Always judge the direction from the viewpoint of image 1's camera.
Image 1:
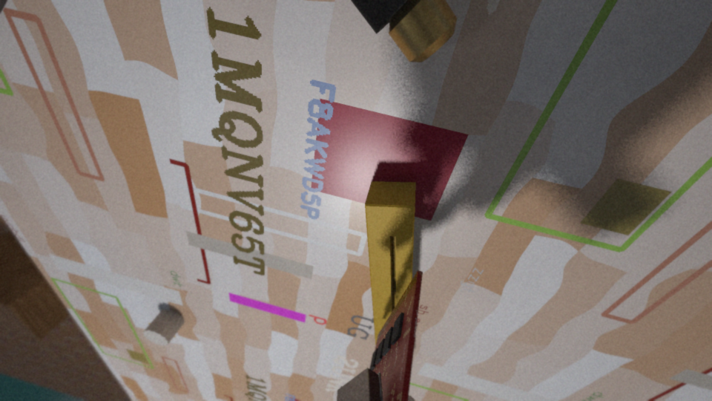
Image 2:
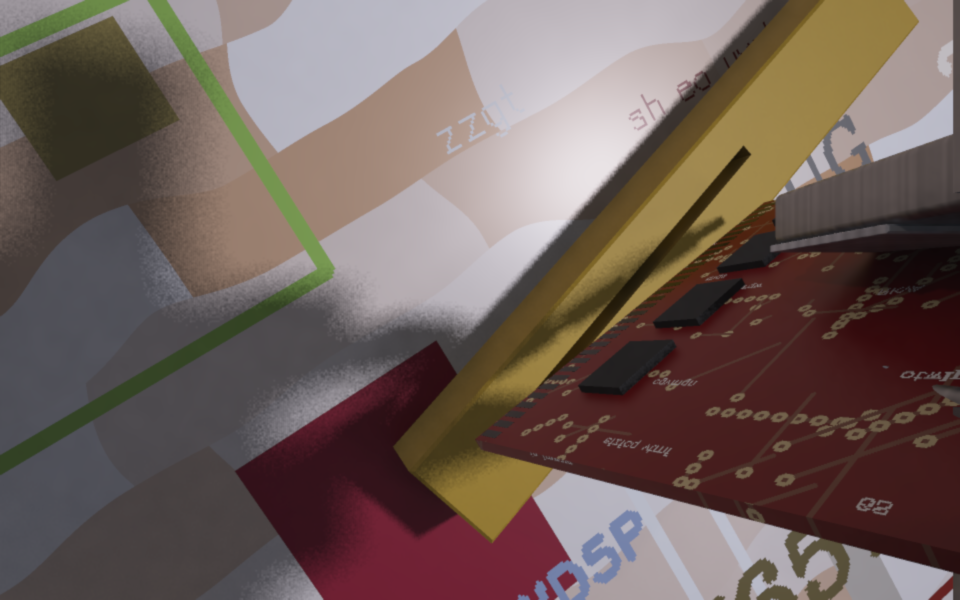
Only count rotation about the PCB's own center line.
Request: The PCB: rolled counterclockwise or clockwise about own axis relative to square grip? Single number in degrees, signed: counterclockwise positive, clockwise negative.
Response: 30.9
